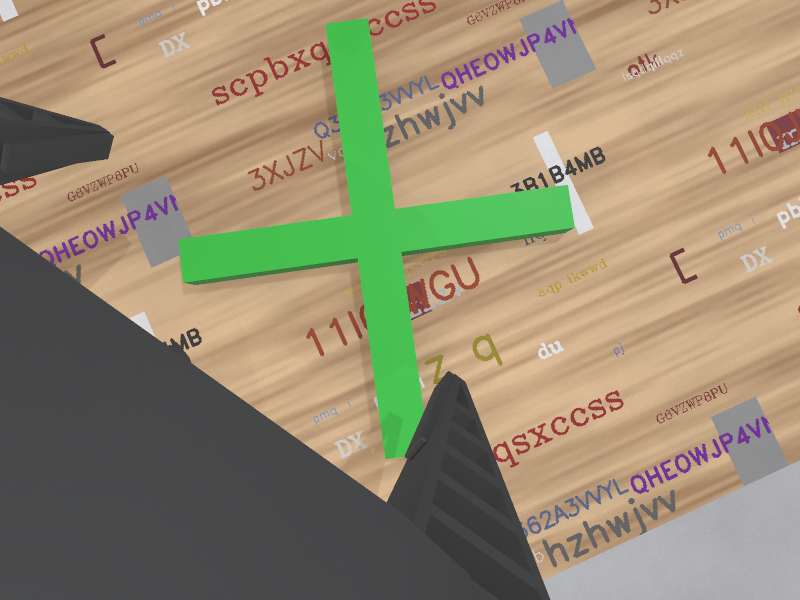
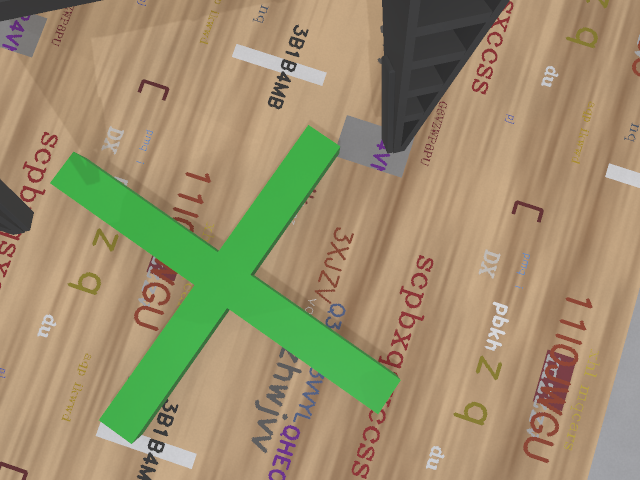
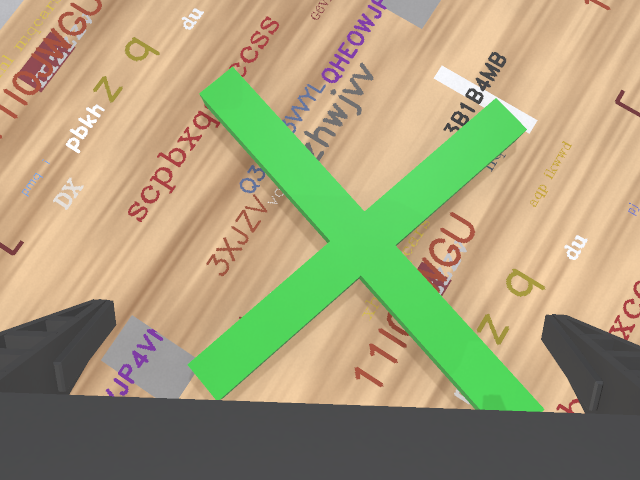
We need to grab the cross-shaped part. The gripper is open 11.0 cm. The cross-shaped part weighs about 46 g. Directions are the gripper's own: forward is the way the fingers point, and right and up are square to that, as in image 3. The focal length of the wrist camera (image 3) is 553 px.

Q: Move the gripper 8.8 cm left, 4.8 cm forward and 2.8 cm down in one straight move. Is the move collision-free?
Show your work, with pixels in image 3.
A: Path of the gripper's tip: [327, 319] to [82, 315]
Height above the table: 5.7 cm to 0.1 cm
After 8.4 cm, a finger hits the cross-shaped part at [292, 331].
Answer: No.

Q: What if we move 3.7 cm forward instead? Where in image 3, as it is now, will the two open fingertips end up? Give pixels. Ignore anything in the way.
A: [158, 258] and [501, 269]

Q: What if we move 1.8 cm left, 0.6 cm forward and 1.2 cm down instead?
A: [64, 340] and [463, 354]
